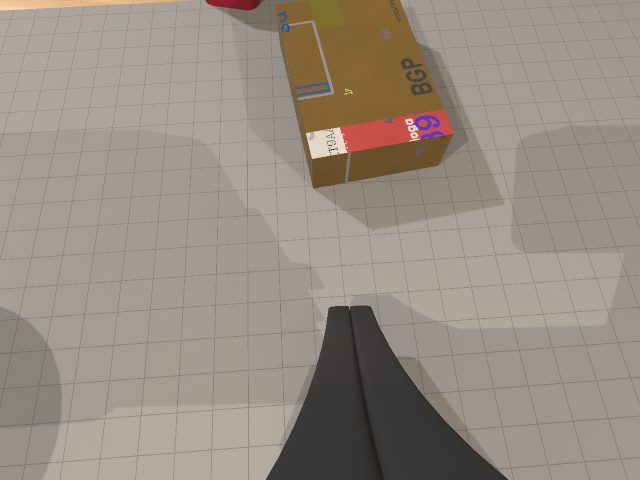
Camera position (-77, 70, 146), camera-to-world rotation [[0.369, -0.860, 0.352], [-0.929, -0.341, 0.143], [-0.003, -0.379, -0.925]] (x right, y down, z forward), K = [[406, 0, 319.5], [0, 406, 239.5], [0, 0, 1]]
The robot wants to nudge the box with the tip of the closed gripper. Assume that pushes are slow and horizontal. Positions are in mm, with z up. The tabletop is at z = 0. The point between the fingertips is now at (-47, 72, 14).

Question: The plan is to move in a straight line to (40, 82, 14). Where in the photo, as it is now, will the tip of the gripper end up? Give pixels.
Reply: (401, 106)

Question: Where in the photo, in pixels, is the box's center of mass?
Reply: (355, 83)

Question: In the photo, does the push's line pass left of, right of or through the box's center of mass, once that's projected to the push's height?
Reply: Right of it

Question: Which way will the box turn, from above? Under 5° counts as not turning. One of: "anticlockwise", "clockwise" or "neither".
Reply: anticlockwise

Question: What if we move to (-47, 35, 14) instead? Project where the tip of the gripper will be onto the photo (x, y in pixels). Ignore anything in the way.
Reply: (459, 354)
